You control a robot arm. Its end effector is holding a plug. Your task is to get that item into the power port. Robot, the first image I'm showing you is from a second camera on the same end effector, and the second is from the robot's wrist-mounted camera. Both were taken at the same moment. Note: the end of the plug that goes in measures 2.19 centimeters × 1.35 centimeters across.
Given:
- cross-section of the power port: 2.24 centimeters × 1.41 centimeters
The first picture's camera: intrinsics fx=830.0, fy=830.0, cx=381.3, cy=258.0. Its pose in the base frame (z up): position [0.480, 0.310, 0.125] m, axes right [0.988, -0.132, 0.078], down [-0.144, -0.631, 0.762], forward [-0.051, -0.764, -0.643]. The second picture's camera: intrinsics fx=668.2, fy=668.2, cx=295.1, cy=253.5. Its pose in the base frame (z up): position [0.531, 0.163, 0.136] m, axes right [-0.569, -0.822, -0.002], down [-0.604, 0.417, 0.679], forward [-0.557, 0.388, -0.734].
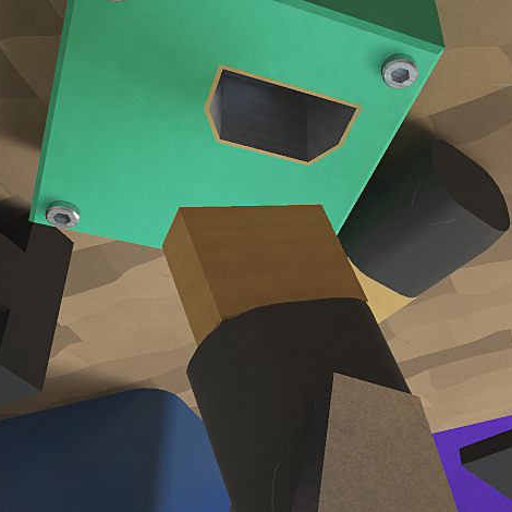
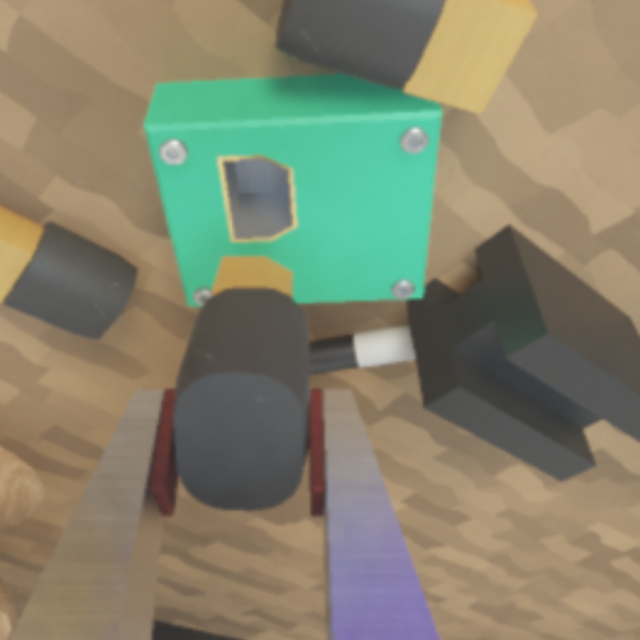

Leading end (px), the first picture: (237, 235)
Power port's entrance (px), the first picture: (277, 120)
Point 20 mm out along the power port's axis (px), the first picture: (277, 208)
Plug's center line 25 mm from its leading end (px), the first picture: (300, 387)
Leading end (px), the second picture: (258, 306)
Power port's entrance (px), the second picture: (259, 200)
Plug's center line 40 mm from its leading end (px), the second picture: (241, 428)
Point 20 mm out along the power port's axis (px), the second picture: (255, 262)
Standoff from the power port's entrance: 26.8 mm
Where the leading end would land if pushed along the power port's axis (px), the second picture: (263, 220)
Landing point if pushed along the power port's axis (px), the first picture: (242, 112)
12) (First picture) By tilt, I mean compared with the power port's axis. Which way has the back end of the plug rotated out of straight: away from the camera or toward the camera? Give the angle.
Away from the camera, 7°
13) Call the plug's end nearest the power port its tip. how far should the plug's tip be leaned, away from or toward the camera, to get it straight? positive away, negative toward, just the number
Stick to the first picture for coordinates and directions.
+7°
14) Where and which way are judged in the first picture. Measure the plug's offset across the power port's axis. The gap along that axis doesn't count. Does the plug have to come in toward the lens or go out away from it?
out
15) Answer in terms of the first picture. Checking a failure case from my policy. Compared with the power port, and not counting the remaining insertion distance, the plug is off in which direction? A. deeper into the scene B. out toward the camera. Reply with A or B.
B
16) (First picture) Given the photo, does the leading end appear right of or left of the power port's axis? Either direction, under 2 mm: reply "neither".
Left
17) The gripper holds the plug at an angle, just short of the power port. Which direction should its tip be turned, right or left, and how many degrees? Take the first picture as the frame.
Right, 20 degrees
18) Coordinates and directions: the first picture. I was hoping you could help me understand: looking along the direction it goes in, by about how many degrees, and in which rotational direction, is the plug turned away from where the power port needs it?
3° clockwise
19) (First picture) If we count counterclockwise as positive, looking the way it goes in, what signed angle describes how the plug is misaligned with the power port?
-3°
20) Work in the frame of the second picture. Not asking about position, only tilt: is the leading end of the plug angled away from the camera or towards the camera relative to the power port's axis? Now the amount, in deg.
Away, 21°
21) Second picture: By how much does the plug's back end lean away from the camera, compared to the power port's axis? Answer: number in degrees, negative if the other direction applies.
-21
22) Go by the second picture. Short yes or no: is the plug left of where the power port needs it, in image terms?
No
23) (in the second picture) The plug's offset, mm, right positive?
1.1 mm
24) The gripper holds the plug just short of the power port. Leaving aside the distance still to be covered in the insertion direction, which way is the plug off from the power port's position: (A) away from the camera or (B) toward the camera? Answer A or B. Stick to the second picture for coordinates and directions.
A
